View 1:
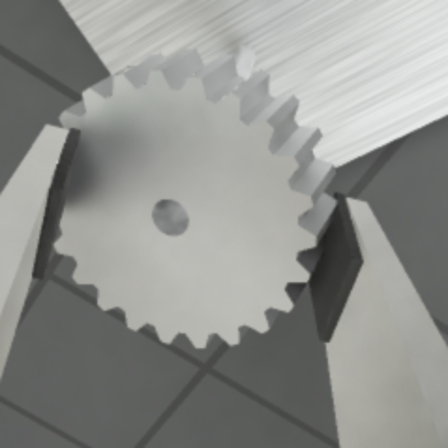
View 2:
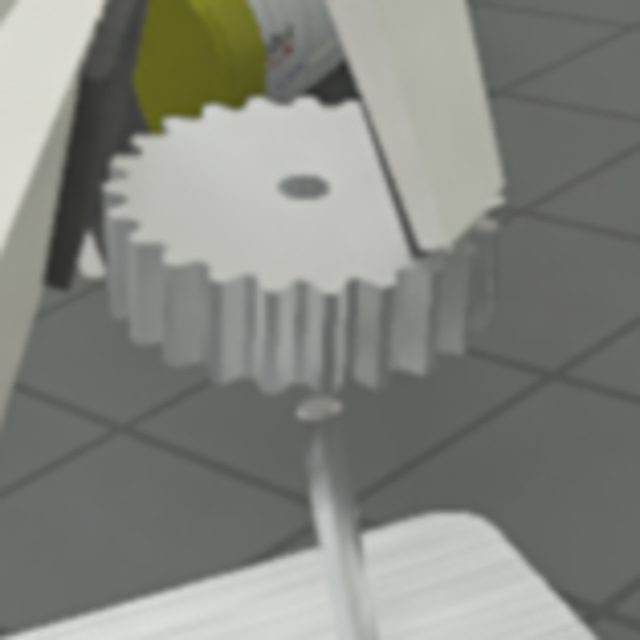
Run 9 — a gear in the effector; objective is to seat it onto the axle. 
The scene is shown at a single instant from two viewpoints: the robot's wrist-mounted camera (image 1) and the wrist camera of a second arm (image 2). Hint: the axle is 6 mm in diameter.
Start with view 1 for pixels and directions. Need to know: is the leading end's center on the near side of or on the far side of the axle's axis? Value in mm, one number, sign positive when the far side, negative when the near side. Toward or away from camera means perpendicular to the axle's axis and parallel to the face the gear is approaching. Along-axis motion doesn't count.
+2.8
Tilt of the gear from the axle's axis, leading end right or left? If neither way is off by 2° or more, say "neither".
right
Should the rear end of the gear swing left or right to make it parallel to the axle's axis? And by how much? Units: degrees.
12.7° right
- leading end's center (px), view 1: (202, 185)
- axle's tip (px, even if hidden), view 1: (213, 132)
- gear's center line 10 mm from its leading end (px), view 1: (181, 206)
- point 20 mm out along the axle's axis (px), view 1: (195, 179)
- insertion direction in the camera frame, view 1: [0.17, -0.49, 0.85]
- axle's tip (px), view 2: (317, 405)
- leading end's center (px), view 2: (300, 284)
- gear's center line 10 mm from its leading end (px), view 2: (302, 219)
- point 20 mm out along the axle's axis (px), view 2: (295, 271)
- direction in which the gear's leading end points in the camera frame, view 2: [-0.08, 0.89, 0.45]
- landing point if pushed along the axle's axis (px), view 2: (318, 394)
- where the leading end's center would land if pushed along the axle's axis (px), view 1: (216, 147)
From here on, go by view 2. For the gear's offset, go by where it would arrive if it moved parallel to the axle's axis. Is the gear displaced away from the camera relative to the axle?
Yes
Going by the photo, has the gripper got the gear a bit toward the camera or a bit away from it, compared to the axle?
A bit away from the camera, 3.3 mm.
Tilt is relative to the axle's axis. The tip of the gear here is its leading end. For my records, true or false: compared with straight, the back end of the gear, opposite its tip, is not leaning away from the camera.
True
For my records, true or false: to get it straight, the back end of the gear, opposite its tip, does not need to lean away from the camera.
False
